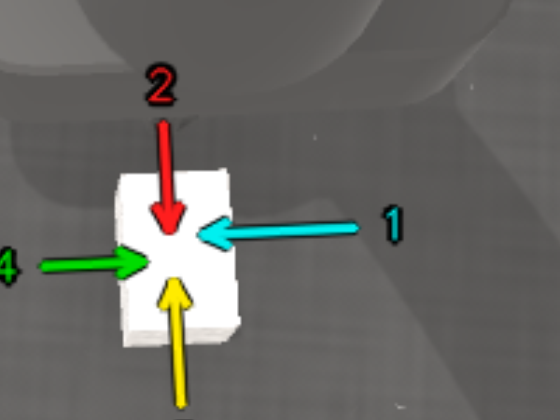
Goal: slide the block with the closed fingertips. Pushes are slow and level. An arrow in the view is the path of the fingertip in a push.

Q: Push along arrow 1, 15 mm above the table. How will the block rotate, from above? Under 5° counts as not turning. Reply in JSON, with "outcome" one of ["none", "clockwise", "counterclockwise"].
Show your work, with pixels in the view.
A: The push goes from [354, 227] to [204, 234].
In the view, it goes mostly left.
The center of mass is at [174, 260].
The push's line passes above the center of mass.
Pushing left, above the center of mass, turns it counterclockwise.
Answer: {"outcome": "counterclockwise"}
